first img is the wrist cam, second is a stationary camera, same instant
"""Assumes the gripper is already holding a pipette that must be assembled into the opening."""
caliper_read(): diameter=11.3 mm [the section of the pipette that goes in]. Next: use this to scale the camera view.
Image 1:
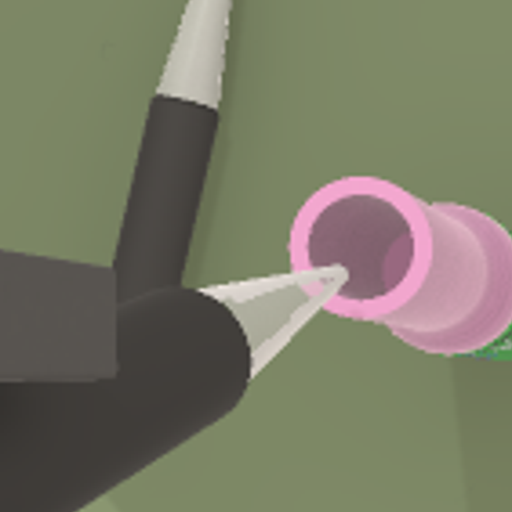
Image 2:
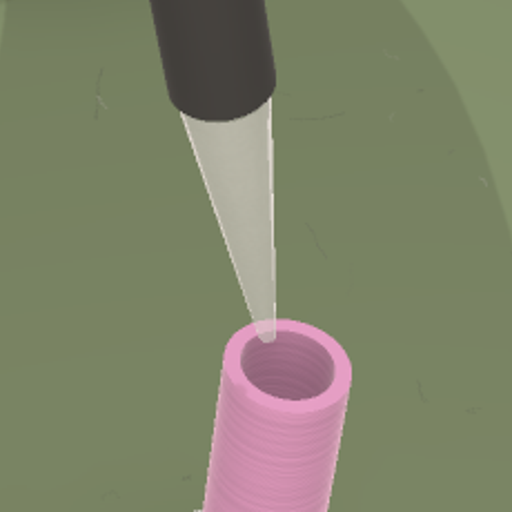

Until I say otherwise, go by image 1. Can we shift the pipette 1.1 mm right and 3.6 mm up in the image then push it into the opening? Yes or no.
No. Swing the pipette's tail end 5° right and 13° up in the image, pivoting on its tip. Then make that move, and slide it straight in.

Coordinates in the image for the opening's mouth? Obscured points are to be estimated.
(360, 247)

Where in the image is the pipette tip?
(338, 274)

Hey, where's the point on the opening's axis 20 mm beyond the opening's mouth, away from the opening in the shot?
(320, 232)

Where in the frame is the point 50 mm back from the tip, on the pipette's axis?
(158, 369)

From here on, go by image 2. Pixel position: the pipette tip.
(267, 336)

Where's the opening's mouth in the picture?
(287, 364)

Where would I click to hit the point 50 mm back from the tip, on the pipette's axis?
(216, 51)

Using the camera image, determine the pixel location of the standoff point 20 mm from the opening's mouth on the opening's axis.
(305, 251)

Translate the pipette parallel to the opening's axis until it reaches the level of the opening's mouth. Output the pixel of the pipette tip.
(262, 371)

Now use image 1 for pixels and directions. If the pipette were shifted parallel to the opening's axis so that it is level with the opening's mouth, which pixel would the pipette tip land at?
(351, 278)

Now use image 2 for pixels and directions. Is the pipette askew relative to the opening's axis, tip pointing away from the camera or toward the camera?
Away

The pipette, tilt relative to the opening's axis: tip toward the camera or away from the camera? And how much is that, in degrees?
Away, 7°

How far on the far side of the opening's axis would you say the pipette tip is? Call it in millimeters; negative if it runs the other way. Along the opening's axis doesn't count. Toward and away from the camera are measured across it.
-2.2

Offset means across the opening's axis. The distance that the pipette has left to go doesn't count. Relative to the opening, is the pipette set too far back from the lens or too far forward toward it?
Too far forward toward the lens, 2.2 mm.
